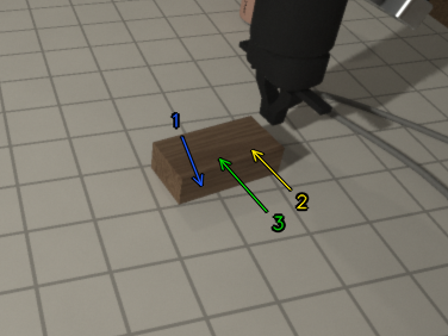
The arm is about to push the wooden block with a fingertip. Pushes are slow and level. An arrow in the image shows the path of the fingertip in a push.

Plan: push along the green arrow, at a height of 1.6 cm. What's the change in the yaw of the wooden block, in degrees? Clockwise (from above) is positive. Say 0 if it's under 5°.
0
